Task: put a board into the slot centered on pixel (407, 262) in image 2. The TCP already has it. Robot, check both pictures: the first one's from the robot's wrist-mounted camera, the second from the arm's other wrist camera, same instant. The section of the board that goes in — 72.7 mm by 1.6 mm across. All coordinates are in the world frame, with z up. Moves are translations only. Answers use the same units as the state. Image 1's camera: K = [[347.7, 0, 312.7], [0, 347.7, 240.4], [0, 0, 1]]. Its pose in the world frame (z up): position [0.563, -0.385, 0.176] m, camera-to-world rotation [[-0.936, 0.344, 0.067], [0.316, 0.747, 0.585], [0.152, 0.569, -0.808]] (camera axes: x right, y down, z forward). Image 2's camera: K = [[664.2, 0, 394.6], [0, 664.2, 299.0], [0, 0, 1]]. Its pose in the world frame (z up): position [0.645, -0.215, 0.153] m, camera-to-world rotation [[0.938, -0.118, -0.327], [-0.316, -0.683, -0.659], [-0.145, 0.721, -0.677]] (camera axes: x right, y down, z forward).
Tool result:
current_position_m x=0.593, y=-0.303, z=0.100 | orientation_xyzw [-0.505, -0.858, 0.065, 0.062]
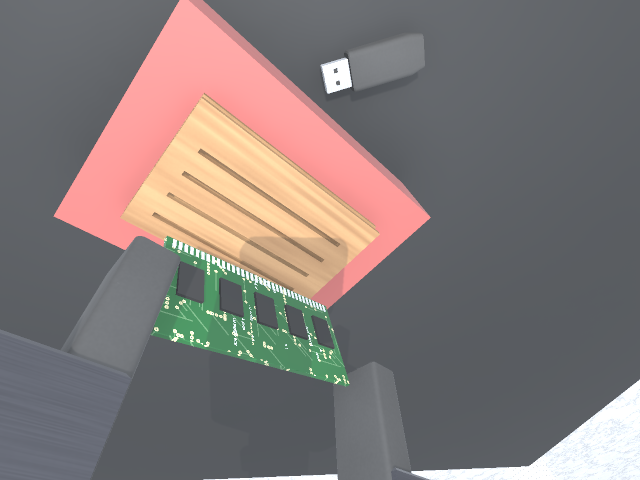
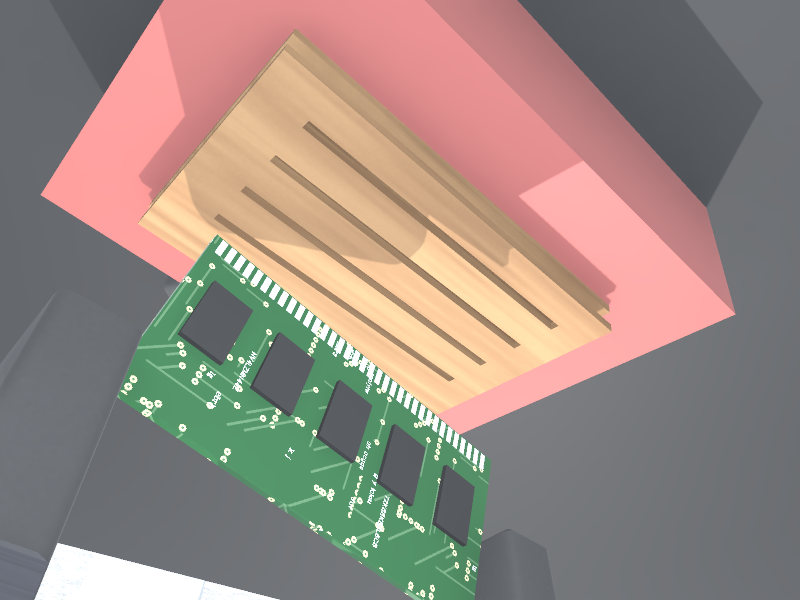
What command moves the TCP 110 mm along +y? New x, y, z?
x=0.593, y=-0.193, z=0.100

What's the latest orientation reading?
[-0.505, -0.858, 0.065, 0.062]

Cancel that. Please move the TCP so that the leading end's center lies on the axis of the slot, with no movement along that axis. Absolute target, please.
x=0.598, y=-0.304, z=0.100
